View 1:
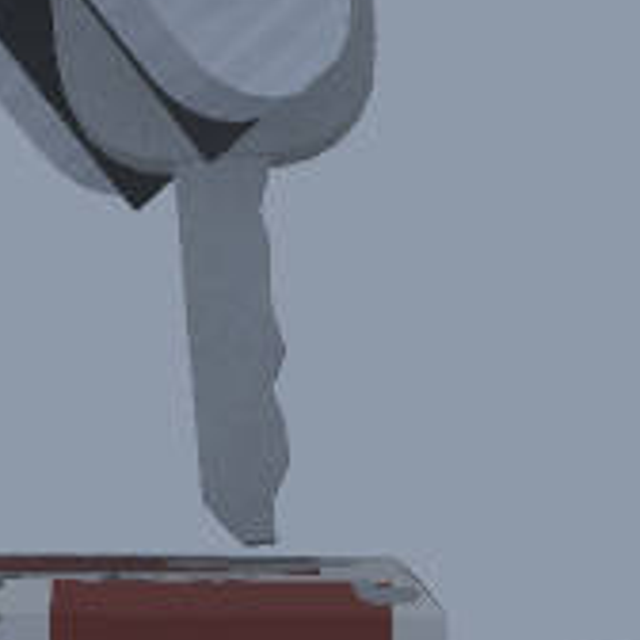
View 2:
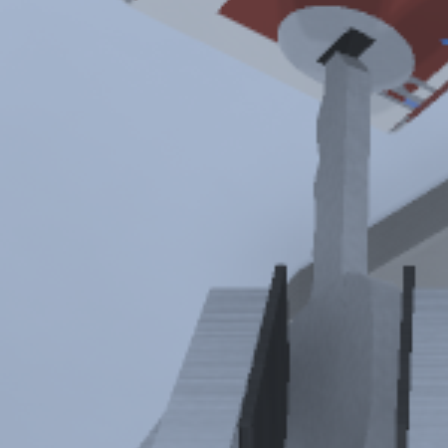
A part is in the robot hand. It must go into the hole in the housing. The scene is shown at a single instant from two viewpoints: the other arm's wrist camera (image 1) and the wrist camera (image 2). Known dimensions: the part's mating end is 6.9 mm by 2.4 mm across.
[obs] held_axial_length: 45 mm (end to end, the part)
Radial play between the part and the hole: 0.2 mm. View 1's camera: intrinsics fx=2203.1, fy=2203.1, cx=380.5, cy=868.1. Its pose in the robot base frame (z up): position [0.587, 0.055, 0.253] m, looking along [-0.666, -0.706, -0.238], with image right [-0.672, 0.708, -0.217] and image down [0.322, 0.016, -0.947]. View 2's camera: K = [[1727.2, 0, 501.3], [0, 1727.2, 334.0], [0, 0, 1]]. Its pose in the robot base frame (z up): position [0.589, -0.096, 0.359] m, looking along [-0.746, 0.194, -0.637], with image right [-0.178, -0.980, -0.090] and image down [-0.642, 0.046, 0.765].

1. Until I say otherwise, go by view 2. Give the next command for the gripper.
Swing the part's back end 11° to the left, pivoting on its leading end. Then push it straight in.

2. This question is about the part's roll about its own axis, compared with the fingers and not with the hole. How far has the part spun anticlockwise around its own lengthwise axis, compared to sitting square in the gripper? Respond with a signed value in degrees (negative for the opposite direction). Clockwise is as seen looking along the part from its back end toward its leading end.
-30

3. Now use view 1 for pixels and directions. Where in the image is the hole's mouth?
(260, 563)

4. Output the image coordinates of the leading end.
(259, 543)

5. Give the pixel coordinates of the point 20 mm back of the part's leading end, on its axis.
(233, 235)

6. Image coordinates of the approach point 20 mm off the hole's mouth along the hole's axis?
(260, 245)

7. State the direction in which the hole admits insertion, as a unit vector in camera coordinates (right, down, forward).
[-0.01, 0.98, 0.19]

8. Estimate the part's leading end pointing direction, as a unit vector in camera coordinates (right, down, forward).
[0.08, 1.00, 0.02]

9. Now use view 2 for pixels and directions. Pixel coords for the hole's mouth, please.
(346, 50)

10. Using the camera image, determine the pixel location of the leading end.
(342, 61)

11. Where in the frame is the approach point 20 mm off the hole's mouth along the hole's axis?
(295, 235)

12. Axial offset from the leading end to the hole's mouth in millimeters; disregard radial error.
1 mm

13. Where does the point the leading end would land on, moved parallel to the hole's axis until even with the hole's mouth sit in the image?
(345, 49)

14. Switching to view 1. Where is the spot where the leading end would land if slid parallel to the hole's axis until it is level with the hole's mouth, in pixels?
(259, 563)

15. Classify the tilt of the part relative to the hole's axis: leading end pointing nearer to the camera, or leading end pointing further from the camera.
Nearer

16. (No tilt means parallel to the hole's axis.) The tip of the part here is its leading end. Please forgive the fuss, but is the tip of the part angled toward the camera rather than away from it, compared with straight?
Yes
